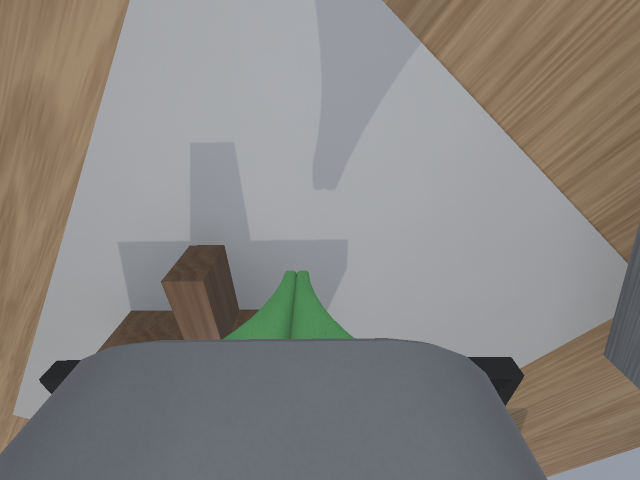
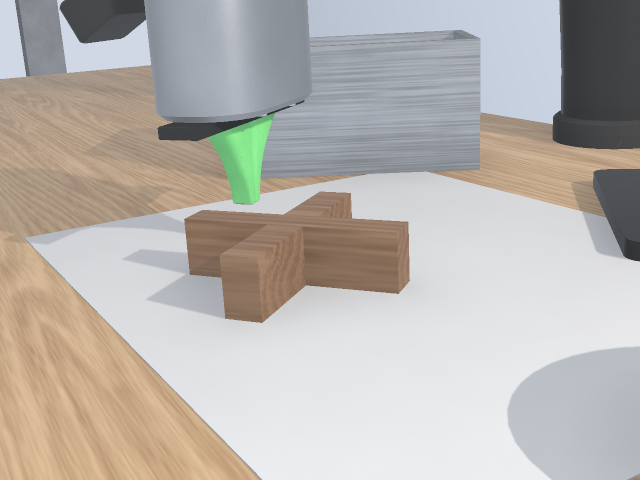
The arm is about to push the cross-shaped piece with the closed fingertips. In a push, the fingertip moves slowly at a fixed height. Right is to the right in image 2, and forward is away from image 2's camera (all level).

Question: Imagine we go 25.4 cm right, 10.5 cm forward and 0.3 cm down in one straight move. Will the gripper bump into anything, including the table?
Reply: No.
